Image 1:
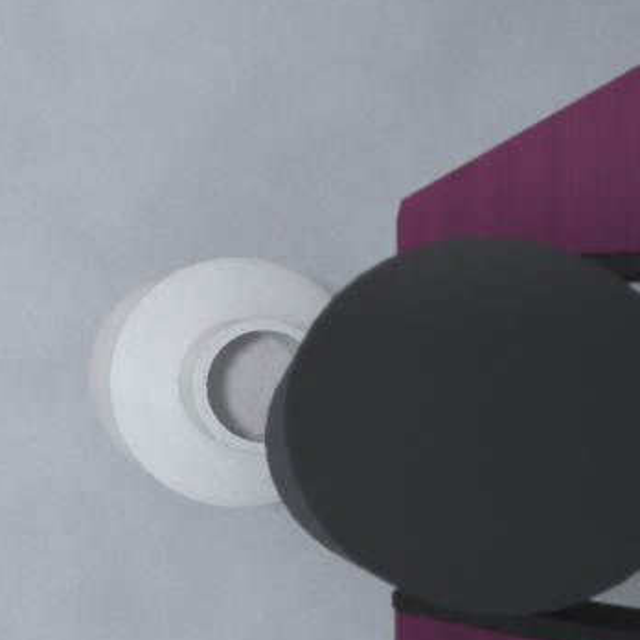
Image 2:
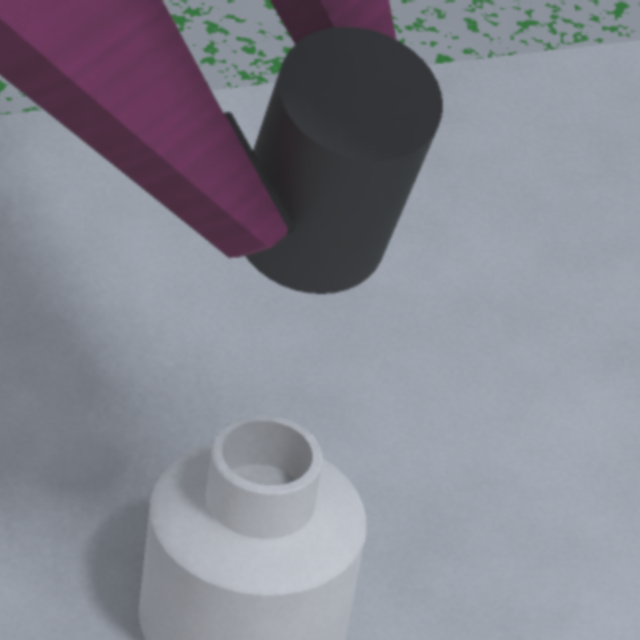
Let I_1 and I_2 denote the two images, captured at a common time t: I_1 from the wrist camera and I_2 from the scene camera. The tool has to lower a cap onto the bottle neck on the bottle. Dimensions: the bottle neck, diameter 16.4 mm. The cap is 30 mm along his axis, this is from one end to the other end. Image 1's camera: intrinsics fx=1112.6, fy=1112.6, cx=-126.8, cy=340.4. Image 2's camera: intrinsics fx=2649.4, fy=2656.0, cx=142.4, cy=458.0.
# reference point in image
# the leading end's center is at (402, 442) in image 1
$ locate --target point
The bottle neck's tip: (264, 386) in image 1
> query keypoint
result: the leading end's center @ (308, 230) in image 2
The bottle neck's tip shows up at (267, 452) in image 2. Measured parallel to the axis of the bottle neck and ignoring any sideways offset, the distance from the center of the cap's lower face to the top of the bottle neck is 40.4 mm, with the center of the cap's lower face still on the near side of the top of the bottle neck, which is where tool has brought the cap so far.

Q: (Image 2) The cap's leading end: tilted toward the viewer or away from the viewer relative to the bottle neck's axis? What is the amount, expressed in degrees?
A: away, 13°
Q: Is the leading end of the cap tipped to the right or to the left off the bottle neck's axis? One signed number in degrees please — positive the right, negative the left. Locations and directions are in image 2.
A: -8
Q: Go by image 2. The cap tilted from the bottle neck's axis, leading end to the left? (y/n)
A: yes
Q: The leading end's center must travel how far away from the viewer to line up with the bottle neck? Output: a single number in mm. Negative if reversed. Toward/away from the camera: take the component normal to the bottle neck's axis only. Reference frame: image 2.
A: -2.7
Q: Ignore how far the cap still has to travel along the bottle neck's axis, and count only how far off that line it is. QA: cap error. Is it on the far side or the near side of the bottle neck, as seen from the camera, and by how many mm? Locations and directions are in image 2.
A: Far side, 2.7 mm
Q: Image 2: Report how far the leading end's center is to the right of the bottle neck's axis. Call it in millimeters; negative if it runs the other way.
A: +1.1
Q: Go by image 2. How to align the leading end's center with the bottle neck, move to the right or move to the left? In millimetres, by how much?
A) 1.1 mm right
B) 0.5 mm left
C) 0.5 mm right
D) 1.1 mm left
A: D
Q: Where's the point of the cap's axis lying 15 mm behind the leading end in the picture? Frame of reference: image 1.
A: (436, 433)
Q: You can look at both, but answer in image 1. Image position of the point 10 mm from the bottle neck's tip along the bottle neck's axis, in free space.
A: (289, 390)
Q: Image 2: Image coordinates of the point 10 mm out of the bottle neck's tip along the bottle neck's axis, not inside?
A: (274, 403)
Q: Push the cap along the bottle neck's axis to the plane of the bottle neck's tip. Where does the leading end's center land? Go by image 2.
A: (276, 441)
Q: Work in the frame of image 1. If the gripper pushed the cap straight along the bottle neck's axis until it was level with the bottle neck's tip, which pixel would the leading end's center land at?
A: (266, 410)
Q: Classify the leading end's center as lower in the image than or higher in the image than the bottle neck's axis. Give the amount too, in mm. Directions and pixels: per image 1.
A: lower, 2.7 mm
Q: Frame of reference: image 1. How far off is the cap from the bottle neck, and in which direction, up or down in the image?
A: 2.7 mm down
